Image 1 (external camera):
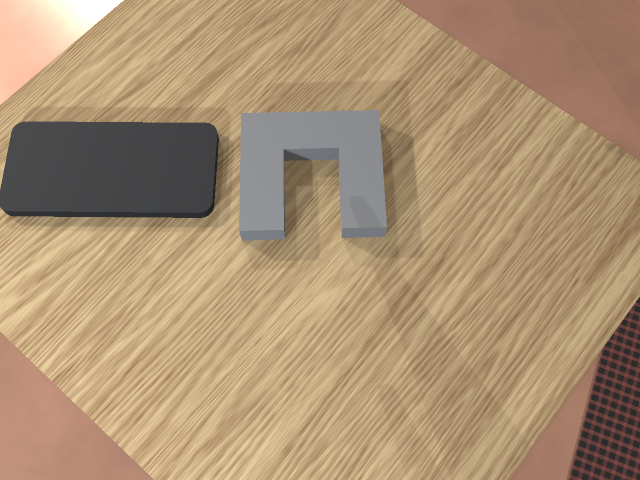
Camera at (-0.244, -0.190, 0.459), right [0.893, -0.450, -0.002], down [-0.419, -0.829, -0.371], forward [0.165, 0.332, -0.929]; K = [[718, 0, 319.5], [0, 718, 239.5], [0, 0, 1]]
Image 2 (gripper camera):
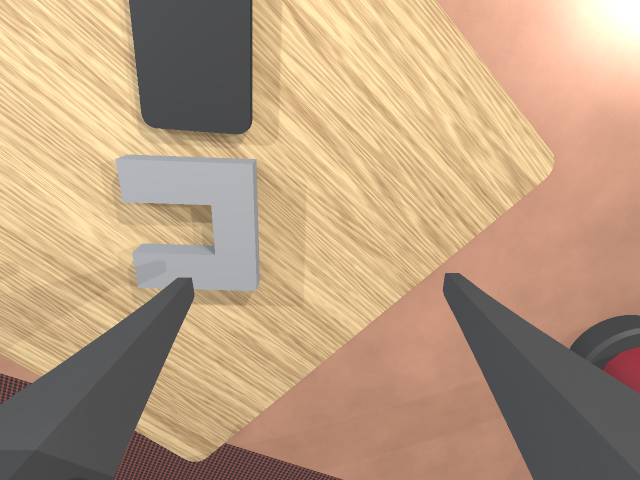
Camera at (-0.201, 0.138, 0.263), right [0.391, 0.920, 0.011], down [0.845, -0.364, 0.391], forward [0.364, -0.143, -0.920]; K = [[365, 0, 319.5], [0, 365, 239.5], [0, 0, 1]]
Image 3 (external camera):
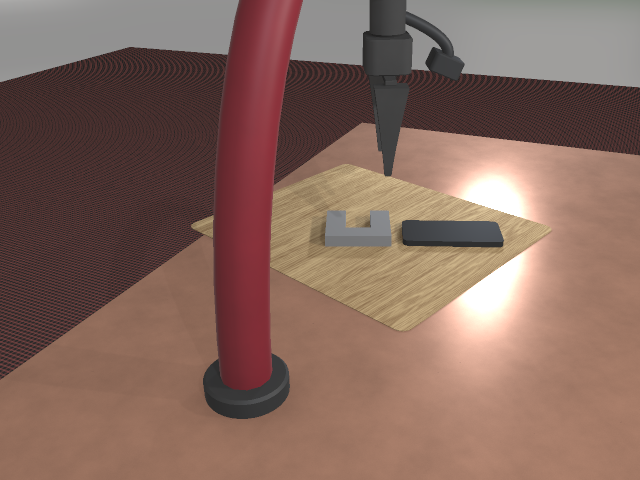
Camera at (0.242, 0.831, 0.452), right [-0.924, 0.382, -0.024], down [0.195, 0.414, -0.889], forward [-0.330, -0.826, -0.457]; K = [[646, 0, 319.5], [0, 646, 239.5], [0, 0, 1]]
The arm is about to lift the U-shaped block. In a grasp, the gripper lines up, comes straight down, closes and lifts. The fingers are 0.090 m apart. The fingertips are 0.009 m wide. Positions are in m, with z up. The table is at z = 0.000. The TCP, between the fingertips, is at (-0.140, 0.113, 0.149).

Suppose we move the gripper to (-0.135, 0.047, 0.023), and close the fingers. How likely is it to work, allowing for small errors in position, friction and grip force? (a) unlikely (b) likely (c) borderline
a

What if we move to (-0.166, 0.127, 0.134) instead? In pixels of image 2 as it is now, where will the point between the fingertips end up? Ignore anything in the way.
(324, 193)

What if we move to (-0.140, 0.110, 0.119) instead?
(311, 251)

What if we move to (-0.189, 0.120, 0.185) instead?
(257, 175)

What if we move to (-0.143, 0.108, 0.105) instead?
(304, 235)

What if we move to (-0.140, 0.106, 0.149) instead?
(298, 291)

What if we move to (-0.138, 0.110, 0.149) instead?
(312, 291)

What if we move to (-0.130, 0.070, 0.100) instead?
(247, 280)

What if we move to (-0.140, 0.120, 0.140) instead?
(334, 266)
